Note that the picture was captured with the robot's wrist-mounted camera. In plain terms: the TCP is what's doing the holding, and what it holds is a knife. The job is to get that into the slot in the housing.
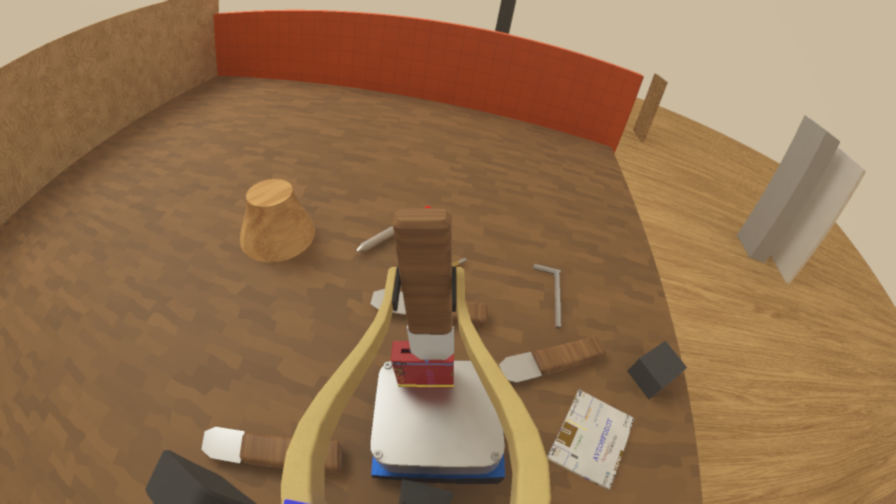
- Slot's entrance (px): [422, 351]

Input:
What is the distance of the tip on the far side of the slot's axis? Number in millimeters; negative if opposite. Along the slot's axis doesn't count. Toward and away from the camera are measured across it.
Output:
-6.3

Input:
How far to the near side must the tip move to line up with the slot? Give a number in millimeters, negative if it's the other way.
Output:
-6.3
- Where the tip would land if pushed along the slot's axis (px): [433, 359]

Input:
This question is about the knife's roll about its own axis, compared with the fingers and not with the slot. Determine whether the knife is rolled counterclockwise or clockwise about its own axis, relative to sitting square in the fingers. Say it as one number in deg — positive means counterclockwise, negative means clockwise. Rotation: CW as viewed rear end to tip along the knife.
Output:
0
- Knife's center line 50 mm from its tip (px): [428, 301]
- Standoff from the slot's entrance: 1.0 mm

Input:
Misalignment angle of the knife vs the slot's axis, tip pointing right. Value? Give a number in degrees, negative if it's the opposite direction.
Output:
0
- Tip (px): [433, 359]
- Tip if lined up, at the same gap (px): [422, 350]
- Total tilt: 0 deg
